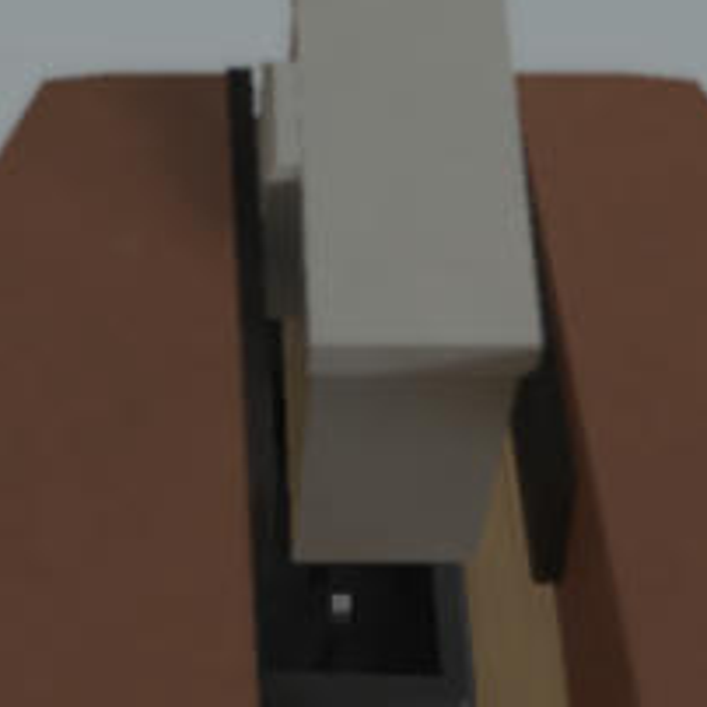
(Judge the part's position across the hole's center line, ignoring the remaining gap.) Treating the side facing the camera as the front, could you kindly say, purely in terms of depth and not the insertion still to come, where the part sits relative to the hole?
Behind it
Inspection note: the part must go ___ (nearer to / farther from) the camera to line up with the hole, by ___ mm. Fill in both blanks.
Nearer to, 1 mm
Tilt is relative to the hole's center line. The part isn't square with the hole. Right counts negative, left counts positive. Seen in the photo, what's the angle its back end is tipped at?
3.4°
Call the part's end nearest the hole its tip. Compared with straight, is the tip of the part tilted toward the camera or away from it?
The tip is tilted 6.1° away from the camera.
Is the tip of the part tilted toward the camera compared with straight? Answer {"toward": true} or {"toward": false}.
{"toward": false}
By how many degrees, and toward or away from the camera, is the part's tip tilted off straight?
6.1 degrees, away from the camera.
